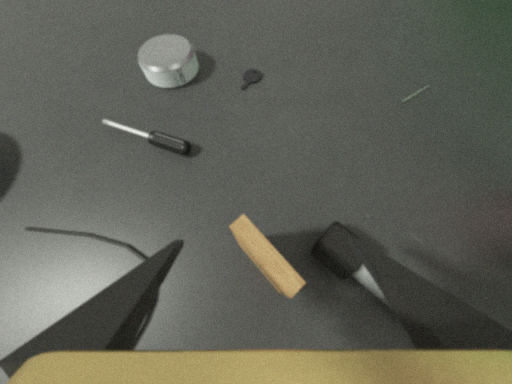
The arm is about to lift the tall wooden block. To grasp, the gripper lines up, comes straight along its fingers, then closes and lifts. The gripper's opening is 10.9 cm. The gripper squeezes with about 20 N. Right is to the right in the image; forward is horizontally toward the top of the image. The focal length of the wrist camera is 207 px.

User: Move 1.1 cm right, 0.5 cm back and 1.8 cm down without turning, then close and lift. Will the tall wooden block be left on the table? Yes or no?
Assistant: No
